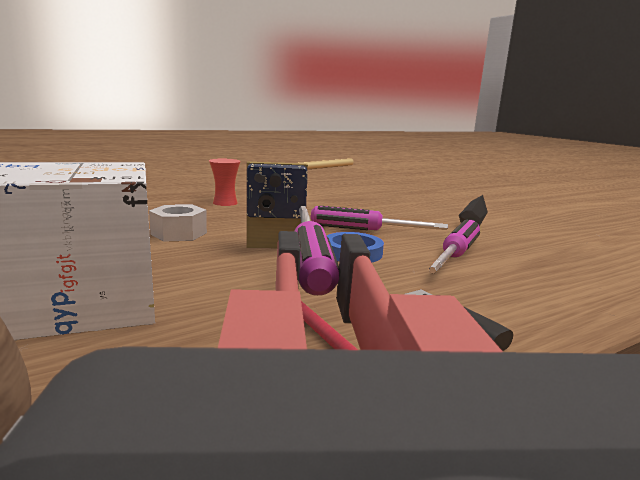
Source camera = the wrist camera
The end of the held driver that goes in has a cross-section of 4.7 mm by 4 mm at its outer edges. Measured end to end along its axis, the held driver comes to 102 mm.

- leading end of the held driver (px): (302, 209)
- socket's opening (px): (266, 203)
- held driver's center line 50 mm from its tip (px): (309, 235)
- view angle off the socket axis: 13°

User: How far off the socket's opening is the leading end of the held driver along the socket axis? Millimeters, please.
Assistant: Can't tell exactly from nearly end-on: roughly 11 to 39 mm. A side view would settle it.
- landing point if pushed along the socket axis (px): (301, 201)
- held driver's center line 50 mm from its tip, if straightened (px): (309, 235)

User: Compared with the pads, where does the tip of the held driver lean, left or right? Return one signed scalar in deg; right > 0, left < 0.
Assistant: 0

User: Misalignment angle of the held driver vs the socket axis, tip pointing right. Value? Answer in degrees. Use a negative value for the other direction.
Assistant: 0

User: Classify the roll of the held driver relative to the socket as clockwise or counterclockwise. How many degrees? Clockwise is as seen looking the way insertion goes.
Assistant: Can't tell exactly from this view: probably between 12° clockwise and 19° counterclockwise. I'd look again from closer, or from another side.
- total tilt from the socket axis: 0°
